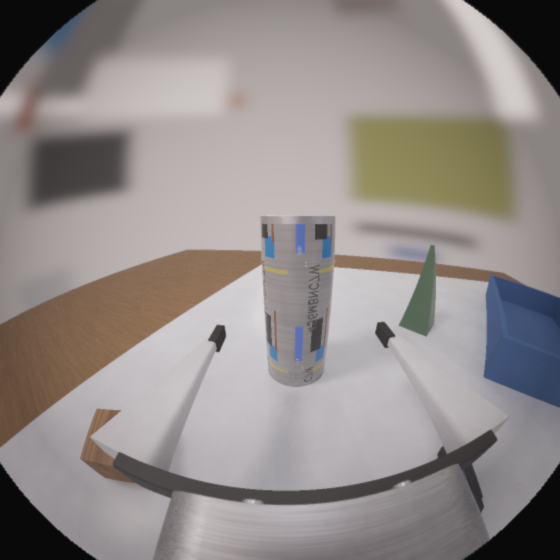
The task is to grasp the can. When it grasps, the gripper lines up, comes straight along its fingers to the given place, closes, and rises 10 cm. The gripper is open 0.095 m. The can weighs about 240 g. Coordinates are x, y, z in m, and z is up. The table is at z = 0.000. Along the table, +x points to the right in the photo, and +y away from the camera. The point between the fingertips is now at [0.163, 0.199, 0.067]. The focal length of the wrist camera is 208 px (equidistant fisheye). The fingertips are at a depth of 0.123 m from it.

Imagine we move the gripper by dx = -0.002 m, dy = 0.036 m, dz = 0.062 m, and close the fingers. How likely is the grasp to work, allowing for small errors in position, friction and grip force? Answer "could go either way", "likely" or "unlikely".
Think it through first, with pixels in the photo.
Open fingertips: [227, 224] and [361, 224]
Their height above the table: 0.129 m
Way in: clear.
The fingers overlap it by 0.021 m from their tips.
Width at the pads: 0.050 m
Once gripped, the pads press on it about 10° from head-on.
Weight: about 240 g
Center of mass: [297, 302]
The pads can hold that.
Answer: likely
